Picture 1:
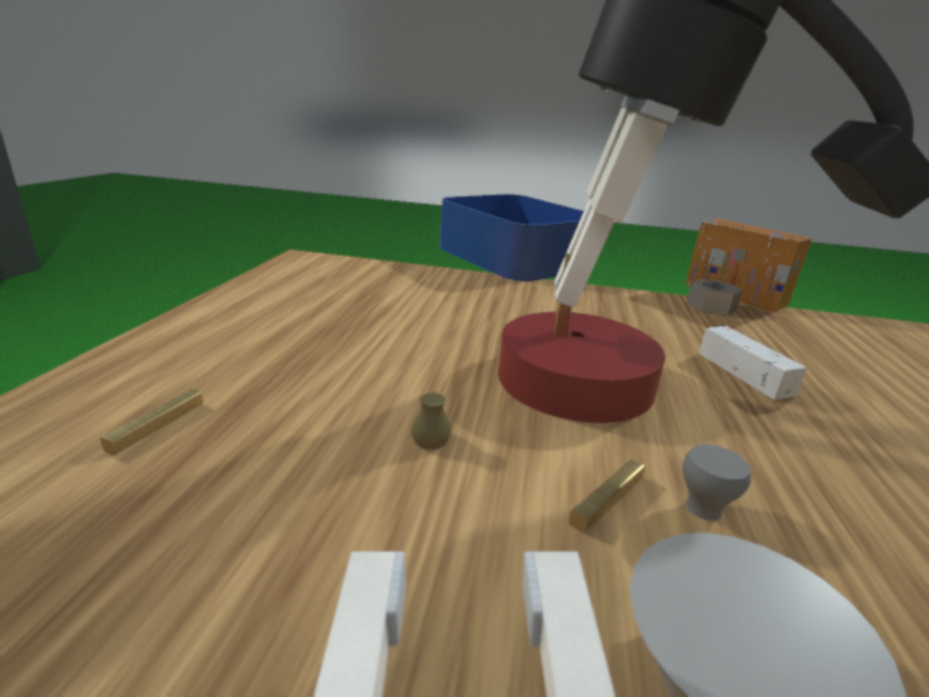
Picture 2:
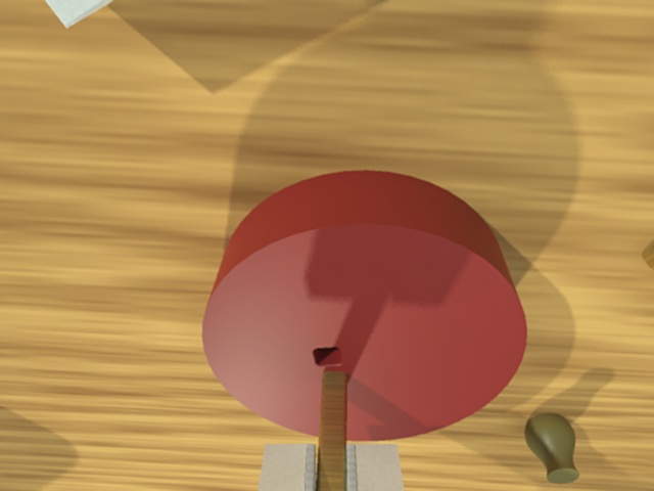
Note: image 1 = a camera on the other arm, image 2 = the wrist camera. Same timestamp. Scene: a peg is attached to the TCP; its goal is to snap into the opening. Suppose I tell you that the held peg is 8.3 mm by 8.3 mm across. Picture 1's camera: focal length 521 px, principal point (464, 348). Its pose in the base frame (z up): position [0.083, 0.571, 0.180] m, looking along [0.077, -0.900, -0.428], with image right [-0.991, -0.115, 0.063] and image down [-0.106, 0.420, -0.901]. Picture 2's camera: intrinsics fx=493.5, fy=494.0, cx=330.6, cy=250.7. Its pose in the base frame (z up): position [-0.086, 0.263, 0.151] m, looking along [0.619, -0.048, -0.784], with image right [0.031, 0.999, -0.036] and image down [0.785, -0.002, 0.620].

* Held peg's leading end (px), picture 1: (560, 333)
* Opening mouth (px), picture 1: (578, 334)
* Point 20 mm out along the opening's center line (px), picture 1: (583, 305)
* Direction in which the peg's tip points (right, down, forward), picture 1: [-0.06, 0.90, 0.43]
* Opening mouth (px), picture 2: (327, 357)
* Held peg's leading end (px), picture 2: (335, 379)
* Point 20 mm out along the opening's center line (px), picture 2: (325, 412)
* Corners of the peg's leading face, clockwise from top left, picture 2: (322, 371), (347, 372), (347, 387), (322, 386)
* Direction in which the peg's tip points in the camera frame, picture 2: [0.04, -0.62, 0.78]
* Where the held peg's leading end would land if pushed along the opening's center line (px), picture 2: (335, 379)
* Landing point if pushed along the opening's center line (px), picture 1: (560, 333)

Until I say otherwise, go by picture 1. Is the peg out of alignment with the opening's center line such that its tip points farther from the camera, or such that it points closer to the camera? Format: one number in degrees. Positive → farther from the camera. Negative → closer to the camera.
0.0

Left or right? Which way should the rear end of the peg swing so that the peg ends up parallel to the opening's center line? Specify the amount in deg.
0.0°

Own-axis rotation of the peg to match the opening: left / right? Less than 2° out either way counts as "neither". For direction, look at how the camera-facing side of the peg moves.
Right

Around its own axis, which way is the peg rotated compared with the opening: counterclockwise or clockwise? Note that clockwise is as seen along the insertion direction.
Clockwise

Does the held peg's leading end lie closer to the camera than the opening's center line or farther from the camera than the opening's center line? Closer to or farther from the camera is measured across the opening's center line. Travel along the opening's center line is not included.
Closer

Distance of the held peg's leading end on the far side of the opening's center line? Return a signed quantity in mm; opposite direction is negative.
-3

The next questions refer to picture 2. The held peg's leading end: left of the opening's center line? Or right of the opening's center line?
Right

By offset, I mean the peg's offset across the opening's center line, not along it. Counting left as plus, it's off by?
-3 mm
